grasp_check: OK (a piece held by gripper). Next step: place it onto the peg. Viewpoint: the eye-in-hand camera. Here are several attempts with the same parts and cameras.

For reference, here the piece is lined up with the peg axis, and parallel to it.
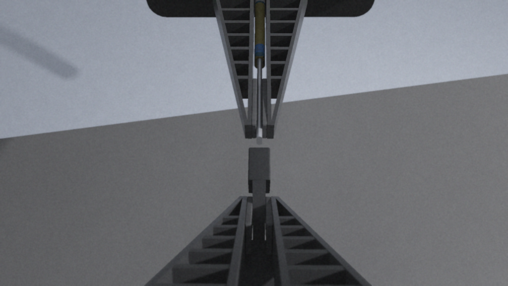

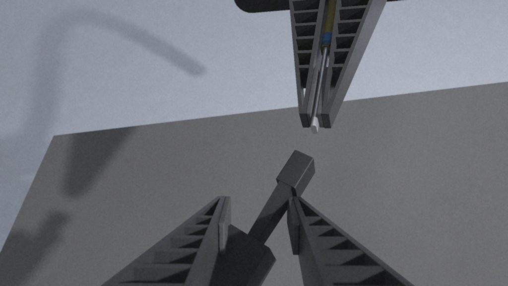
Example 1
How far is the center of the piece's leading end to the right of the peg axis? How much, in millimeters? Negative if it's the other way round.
-1.4
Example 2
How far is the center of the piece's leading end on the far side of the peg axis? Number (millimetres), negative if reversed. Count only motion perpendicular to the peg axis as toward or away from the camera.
+0.1
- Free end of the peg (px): [314, 129]

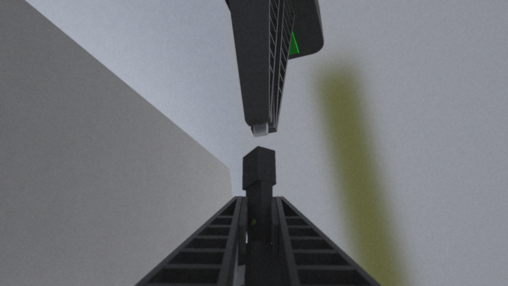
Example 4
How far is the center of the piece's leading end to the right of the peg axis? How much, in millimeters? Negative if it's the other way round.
-0.9
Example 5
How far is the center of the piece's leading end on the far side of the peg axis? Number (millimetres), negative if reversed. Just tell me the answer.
-0.9
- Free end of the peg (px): [260, 134]

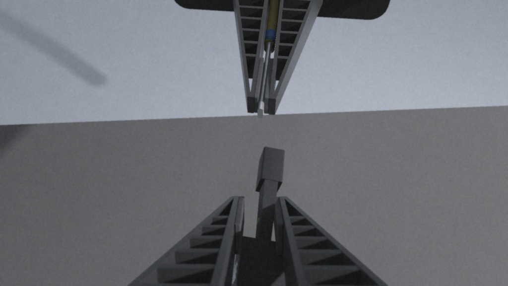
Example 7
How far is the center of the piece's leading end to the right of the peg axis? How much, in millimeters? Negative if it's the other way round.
+7.1
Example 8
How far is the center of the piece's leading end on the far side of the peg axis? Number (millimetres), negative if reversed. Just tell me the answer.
+4.1
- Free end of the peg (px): [260, 113]

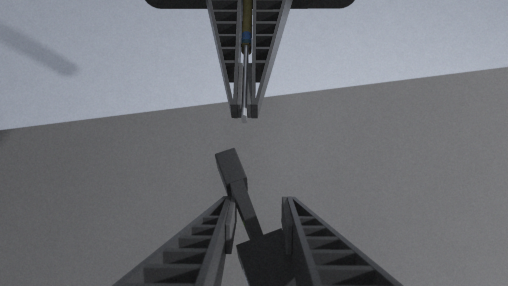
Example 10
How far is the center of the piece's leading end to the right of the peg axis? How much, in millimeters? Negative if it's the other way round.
-7.4
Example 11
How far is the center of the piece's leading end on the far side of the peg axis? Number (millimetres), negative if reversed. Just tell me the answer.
-4.7
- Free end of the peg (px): [244, 119]

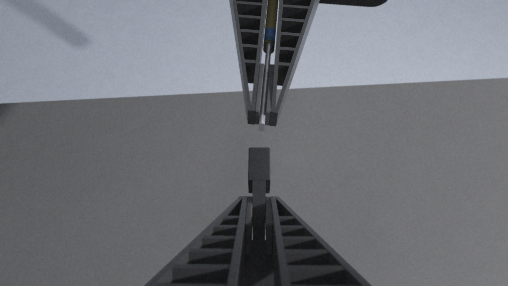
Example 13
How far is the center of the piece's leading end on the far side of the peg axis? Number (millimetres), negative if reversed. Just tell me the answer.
+4.2
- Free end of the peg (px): [261, 127]

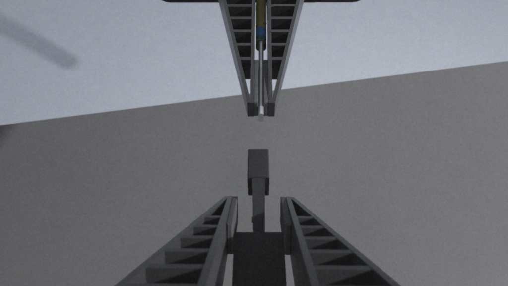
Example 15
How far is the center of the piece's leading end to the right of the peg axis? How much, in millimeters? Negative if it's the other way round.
-1.2
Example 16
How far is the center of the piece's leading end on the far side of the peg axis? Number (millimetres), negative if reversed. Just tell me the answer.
+0.3
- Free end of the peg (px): [261, 117]

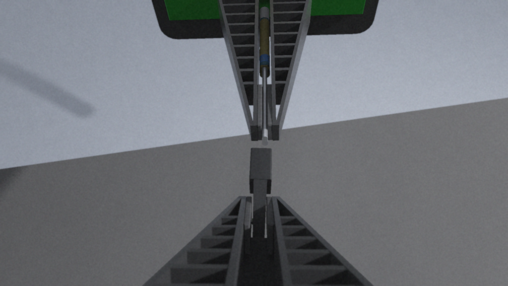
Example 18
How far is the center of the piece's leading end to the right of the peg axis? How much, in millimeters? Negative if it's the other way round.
-1.6
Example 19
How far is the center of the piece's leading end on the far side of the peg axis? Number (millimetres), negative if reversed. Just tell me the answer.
-1.1
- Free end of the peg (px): [264, 141]
